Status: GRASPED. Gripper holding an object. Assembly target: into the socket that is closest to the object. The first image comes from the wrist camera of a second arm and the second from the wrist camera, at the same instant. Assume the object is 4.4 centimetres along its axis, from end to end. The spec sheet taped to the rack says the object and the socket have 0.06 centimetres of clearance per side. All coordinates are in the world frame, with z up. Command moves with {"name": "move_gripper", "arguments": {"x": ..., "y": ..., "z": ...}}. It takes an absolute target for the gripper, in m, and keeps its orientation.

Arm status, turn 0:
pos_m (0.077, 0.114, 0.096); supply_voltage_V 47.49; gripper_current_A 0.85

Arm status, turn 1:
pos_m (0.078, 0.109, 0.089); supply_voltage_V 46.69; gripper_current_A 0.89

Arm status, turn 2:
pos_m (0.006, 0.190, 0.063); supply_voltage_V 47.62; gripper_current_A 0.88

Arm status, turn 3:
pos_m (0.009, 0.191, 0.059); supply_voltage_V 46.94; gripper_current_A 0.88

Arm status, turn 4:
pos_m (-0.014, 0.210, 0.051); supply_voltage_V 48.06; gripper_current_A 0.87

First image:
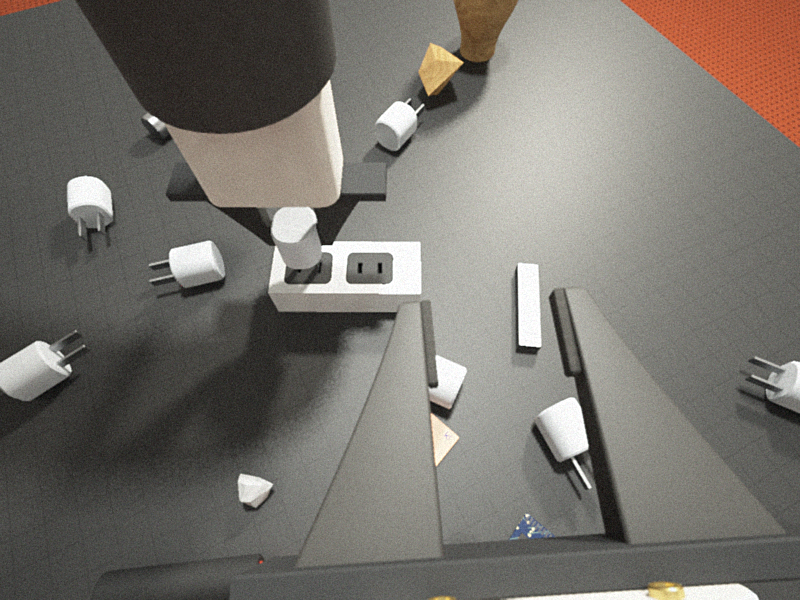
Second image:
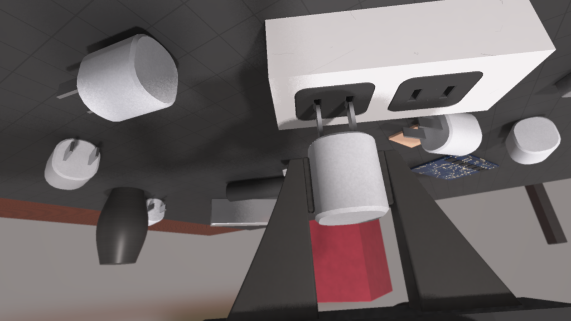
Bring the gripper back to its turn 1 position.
{"name": "move_gripper", "arguments": {"x": 0.078, "y": 0.109, "z": 0.089}}
